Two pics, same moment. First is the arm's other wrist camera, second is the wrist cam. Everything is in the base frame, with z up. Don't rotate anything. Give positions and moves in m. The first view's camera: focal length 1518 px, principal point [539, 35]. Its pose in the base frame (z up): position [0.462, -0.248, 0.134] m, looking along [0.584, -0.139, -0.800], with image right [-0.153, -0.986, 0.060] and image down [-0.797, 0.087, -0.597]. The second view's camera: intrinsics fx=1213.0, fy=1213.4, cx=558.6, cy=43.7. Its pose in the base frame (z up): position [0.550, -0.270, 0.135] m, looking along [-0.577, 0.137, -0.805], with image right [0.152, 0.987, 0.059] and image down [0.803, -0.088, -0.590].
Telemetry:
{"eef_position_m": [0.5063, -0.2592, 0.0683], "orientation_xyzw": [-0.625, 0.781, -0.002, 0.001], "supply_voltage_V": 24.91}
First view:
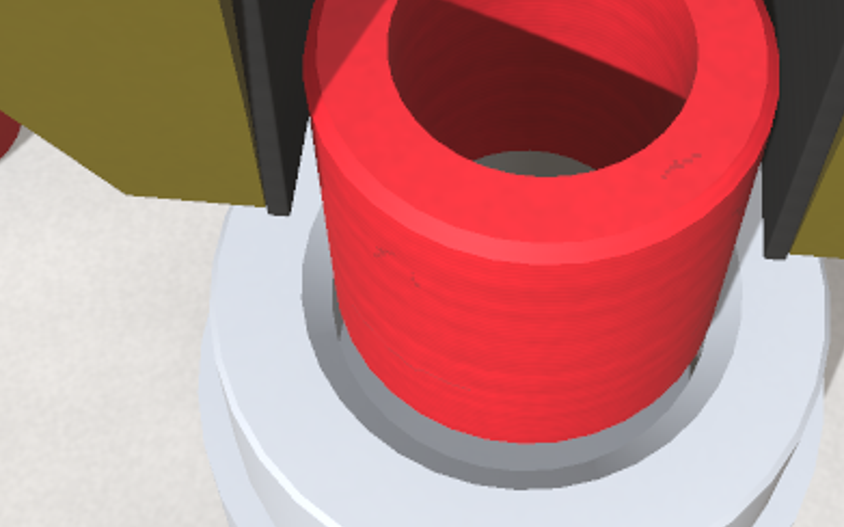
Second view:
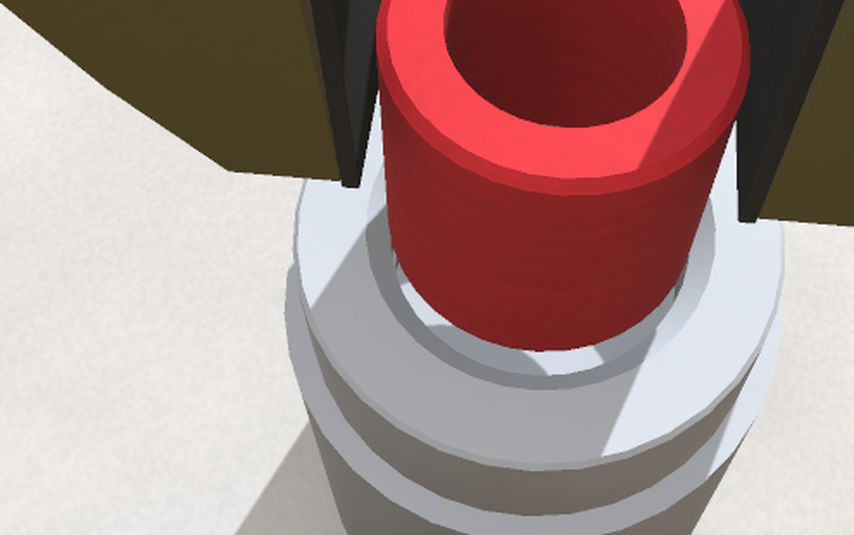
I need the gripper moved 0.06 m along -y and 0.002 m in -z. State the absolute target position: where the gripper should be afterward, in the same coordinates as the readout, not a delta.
[0.5063, -0.3192, 0.0663]
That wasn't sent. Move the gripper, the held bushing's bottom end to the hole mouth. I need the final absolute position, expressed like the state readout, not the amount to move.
[0.5063, -0.2591, 0.0662]
